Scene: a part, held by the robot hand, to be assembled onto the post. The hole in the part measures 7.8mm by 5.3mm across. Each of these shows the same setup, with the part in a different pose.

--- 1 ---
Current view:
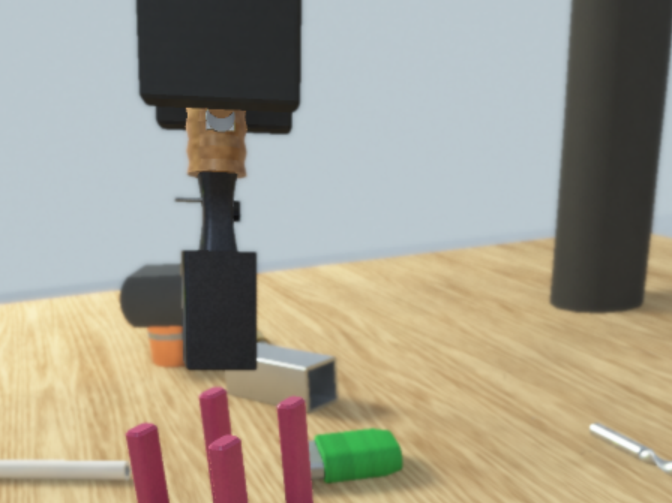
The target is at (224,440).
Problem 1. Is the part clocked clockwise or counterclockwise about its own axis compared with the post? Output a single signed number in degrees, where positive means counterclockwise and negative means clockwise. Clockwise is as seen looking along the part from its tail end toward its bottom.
+41
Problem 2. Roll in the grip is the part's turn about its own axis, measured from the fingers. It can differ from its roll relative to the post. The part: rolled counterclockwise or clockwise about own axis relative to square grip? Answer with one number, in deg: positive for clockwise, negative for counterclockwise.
-6

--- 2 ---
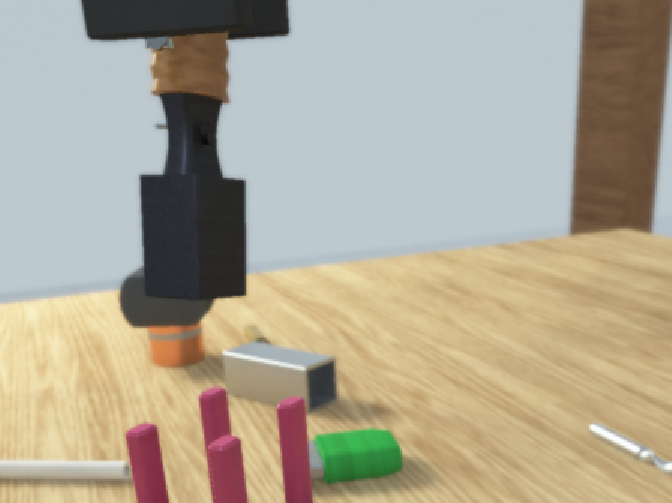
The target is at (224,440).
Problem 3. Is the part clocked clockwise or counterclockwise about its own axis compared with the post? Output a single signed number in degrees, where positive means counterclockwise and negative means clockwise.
+1

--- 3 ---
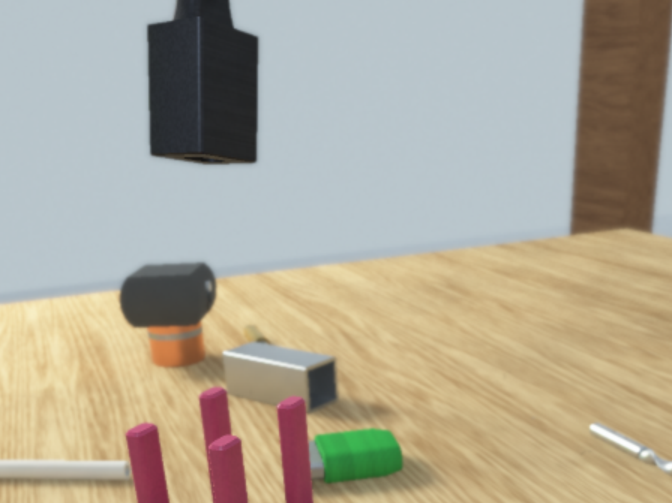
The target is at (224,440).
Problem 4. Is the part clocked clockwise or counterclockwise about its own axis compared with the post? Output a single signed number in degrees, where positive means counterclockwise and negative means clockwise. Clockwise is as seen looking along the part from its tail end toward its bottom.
-6

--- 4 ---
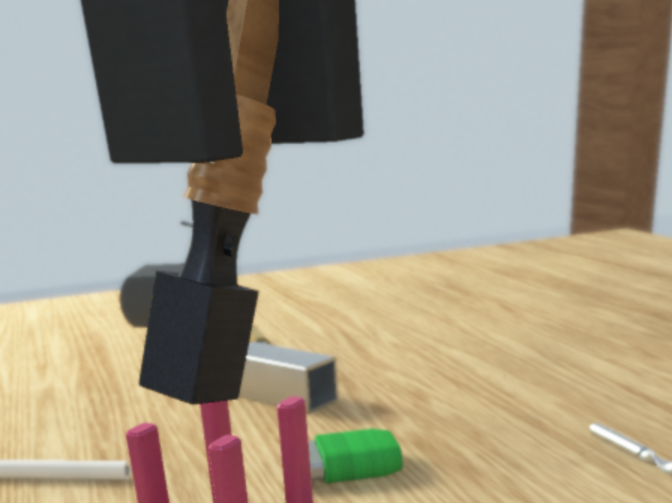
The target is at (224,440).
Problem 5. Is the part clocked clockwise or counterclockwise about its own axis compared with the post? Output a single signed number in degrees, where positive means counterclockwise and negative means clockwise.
+1
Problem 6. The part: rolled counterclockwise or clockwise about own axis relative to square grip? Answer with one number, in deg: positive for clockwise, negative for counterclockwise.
-13
